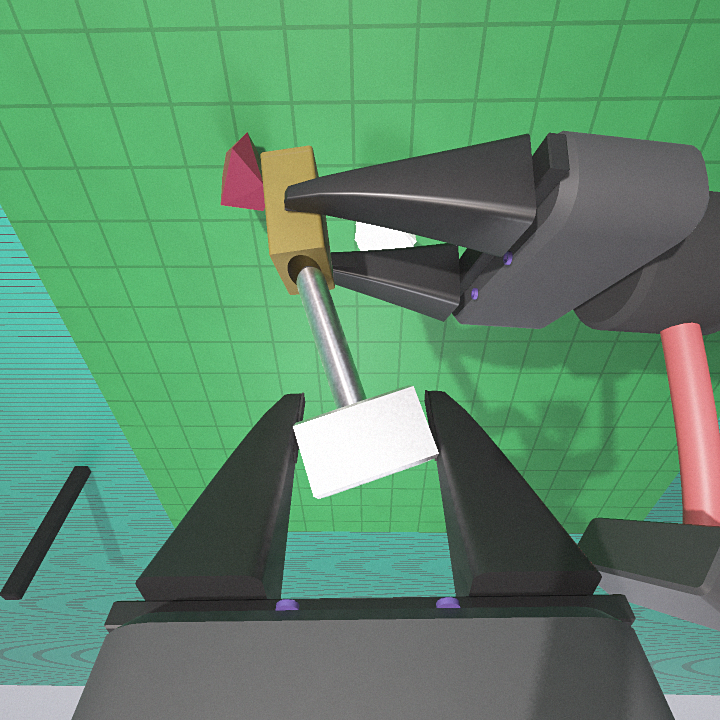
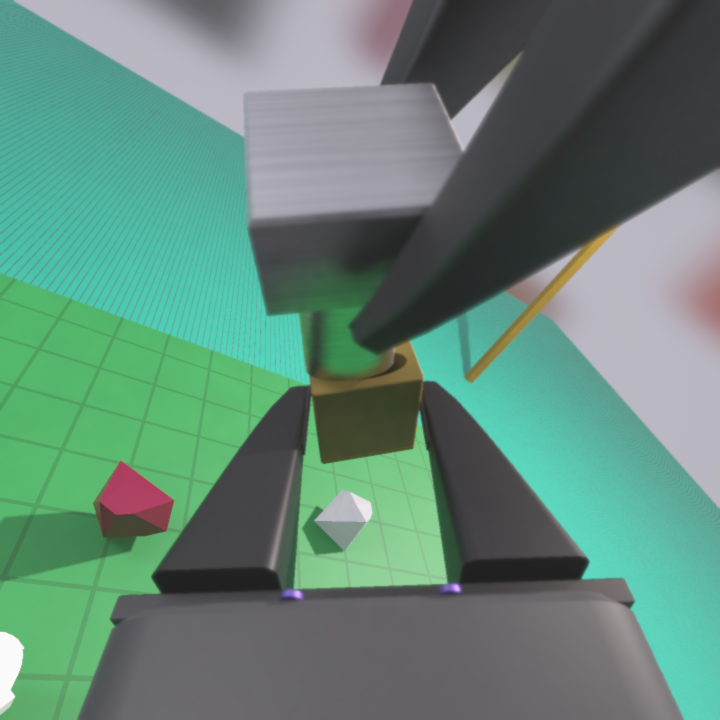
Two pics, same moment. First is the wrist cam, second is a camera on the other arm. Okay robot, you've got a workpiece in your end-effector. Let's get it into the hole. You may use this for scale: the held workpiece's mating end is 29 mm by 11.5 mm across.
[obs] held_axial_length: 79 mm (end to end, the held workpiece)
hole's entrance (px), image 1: (305, 273)
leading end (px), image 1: (310, 281)
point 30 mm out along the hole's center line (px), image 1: (313, 347)
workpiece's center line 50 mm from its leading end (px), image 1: (350, 400)
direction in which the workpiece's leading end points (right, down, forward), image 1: [-0.32, -0.91, 0.26]
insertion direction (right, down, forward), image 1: [-0.13, -0.96, 0.26]
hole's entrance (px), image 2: (363, 365)
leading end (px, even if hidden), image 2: (349, 367)
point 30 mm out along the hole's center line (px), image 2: (363, 294)
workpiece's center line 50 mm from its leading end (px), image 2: (352, 256)
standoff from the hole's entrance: 1.3 mm
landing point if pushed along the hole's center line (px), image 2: (349, 369)
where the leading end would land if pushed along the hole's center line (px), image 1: (310, 278)
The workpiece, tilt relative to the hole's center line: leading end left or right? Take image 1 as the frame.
left
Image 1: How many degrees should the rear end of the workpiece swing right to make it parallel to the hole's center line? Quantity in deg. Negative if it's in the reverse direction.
-11
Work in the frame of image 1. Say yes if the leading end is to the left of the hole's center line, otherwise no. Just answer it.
no
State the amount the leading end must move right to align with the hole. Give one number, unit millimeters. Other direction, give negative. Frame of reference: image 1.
-1.7
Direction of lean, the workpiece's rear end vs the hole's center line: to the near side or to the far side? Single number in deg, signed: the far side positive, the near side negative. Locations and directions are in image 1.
-1
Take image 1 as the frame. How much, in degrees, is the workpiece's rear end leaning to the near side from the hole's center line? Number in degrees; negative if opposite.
1
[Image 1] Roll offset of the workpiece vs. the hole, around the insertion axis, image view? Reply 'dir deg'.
cw 2
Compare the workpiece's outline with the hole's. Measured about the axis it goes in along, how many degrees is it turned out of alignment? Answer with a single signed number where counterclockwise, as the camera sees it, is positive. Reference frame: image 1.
-2 degrees
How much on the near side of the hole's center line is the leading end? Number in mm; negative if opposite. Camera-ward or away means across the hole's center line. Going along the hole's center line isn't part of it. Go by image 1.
-4.8
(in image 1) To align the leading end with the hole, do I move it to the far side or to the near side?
near side
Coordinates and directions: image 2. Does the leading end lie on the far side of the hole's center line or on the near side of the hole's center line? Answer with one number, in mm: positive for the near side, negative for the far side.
2.0
